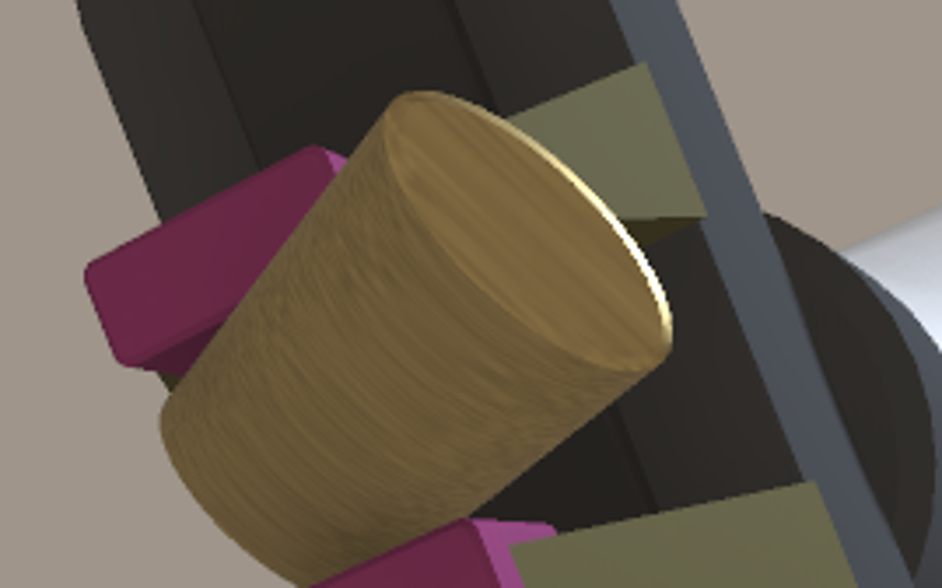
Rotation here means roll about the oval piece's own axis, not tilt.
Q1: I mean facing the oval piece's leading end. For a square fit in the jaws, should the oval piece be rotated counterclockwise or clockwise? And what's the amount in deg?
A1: 26° clockwise
